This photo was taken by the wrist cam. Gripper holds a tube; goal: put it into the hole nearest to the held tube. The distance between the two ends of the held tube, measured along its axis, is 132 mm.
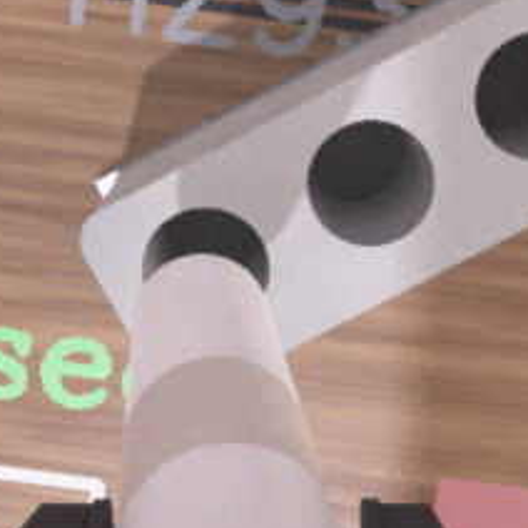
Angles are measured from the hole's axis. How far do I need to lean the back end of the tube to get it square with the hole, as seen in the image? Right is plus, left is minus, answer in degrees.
-5°
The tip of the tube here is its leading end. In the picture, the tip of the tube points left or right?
left
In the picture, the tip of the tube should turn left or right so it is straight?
right
